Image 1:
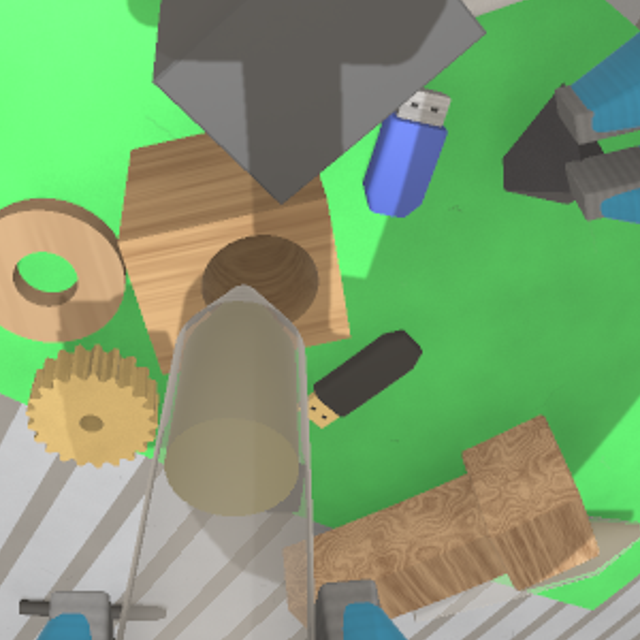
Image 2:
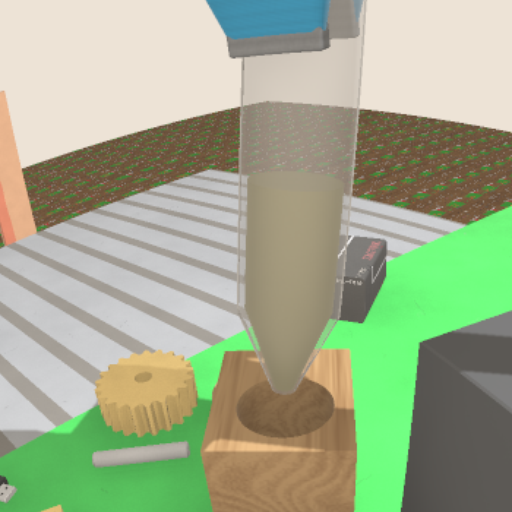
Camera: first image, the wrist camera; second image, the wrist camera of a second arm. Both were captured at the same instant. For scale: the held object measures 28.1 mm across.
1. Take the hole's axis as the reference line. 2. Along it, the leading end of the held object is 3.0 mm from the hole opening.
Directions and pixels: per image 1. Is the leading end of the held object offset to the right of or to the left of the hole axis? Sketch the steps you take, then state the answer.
Tip at [243, 297], hole at [260, 285]
Gap along the axis ≈ 3.0 mm
Pushed straight in, it lands at [242, 290]
Its miss has a component of 17.9 px to the left
Scale that way ≈ 4.12 px/mm
Offset = 17.9 / 4.12 = 4.3 mm
Final answer: Left

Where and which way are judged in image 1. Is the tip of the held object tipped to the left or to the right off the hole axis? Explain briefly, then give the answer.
Tip at [243, 297]
50 mm back along its center line: [234, 430]
If it were straight, that would be at [257, 447]
The difference has a component of 20.7 px to the left
At about 5.28 px/mm, that's 20.7 / 5.28 = 3.9 mm
Its tail end leans asin(3.9 / 50) = 4° that way, so its tip points to the right
Final answer: Right
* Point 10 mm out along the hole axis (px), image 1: [263, 309]
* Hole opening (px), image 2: [285, 405]
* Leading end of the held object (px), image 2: [283, 388]
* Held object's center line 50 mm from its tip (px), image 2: [293, 222]
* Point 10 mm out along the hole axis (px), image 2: [283, 377]
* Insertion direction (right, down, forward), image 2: [0.07, 0.79, 0.61]
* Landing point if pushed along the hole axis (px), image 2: [284, 396]
